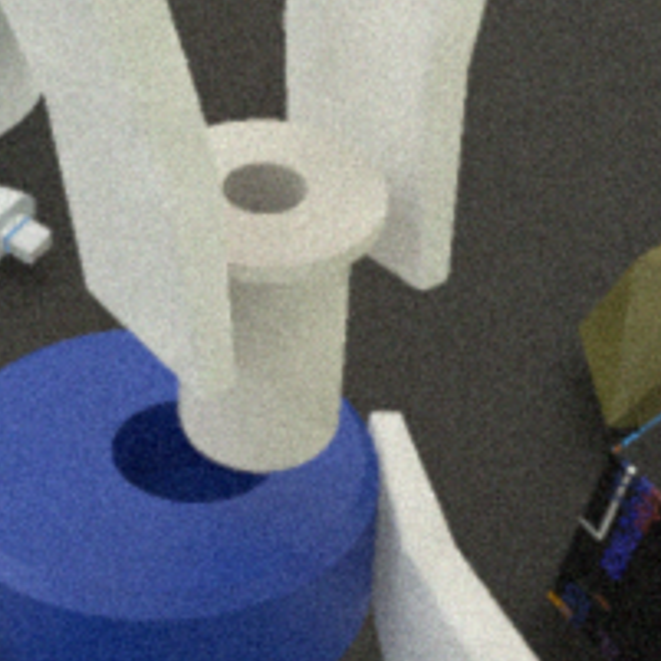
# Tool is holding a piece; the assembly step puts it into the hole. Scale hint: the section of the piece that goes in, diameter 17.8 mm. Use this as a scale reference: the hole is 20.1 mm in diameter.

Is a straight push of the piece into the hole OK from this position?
Not yet. Tilt the piece's rear end 11° away from the camera, pivoting on its tip. Shift the piece 7 mm left and 7 mm away from the camera. Then guide it straight in.
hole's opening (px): (194, 448)
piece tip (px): (258, 409)
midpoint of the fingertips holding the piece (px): (265, 281)
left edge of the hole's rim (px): (111, 444)
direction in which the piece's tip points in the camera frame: [0.03, 0.84, 0.54]
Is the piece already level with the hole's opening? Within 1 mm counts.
no
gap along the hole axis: 11 mm
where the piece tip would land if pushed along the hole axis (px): (255, 488)
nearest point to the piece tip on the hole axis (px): (195, 371)
